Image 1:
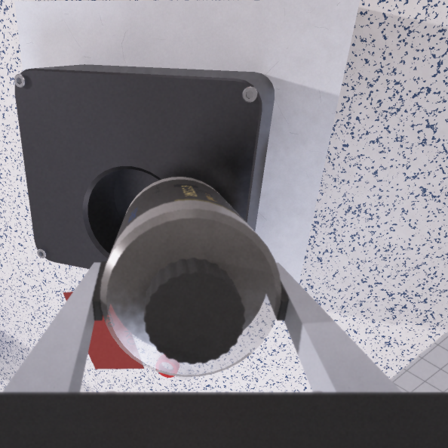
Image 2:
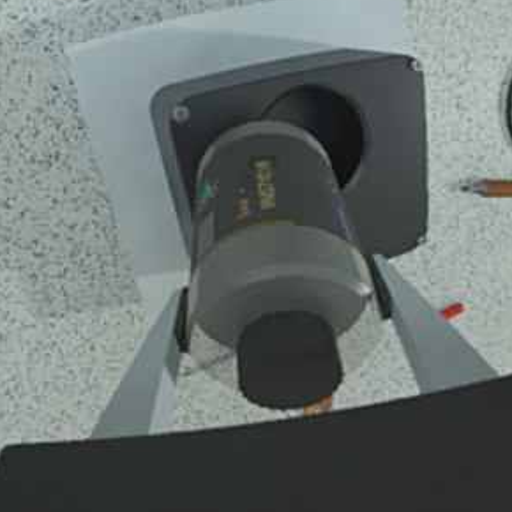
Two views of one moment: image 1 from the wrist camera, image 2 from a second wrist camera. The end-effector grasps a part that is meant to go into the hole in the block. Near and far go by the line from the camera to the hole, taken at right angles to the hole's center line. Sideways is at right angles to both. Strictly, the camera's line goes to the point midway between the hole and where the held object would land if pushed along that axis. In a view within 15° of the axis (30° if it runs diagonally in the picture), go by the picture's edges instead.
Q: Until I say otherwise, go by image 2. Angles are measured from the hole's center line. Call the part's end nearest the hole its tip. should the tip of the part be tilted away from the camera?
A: no

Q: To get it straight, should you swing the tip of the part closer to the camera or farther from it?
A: closer

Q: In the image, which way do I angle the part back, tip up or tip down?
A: Tip down

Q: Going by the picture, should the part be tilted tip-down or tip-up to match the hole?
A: tip-down

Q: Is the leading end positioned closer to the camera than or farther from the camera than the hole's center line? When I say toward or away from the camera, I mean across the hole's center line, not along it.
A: closer

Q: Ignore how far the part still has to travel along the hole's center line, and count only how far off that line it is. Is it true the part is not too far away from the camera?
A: Yes
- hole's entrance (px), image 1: (132, 221)
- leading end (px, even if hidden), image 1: (178, 232)
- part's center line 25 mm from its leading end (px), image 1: (180, 246)
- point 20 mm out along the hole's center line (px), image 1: (115, 236)
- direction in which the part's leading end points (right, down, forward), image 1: [0.00, -0.32, 0.95]
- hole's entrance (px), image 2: (314, 148)
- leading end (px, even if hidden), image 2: (264, 179)
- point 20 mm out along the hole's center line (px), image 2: (337, 160)
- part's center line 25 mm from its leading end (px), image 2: (269, 216)
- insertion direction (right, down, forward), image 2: [-0.33, -0.46, 0.82]
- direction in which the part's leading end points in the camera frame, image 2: [-0.04, -0.68, 0.74]
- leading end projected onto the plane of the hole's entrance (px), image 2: (254, 172)
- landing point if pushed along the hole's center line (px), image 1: (184, 224)
